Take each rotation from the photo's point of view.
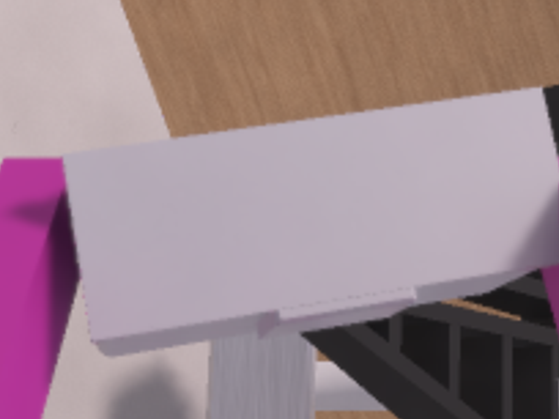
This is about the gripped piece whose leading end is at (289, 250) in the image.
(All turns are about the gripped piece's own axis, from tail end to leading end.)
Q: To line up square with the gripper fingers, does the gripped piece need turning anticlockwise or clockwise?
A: clockwise
